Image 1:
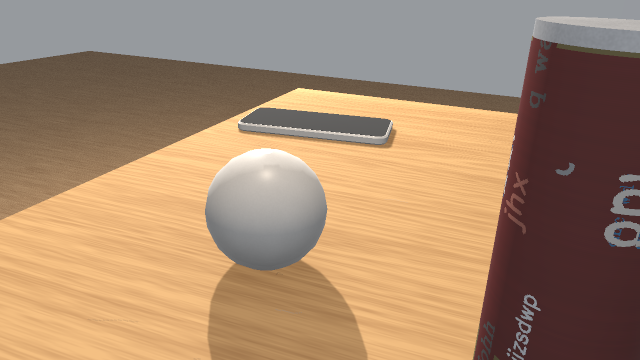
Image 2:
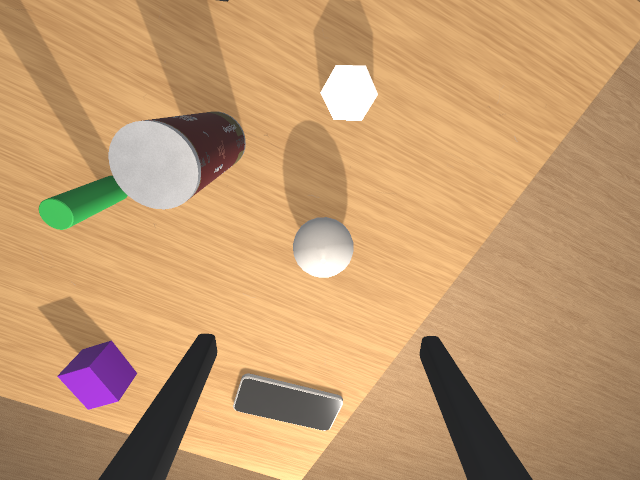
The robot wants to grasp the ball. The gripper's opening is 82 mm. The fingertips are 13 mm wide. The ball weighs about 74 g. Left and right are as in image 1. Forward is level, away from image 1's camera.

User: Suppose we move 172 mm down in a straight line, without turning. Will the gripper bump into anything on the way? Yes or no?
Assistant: No
